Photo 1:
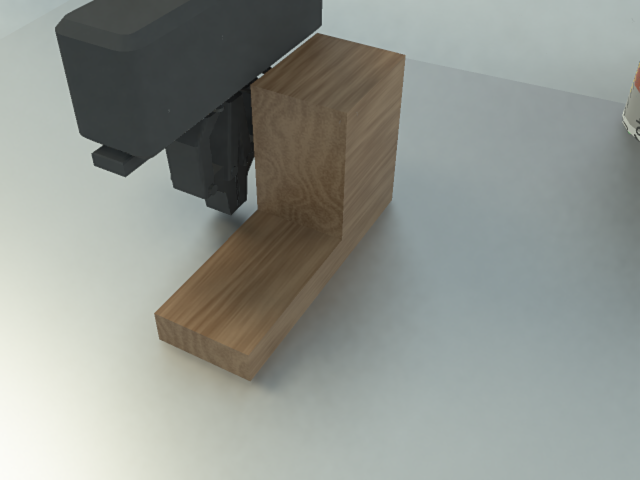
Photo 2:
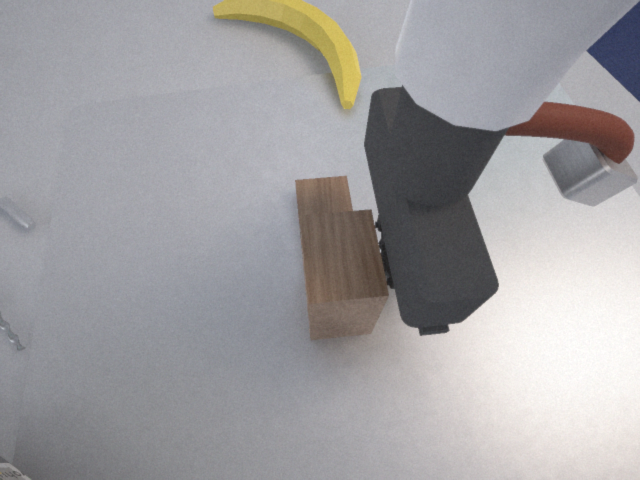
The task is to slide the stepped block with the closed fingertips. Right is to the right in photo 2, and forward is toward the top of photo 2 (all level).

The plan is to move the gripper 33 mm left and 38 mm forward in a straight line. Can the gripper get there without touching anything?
No
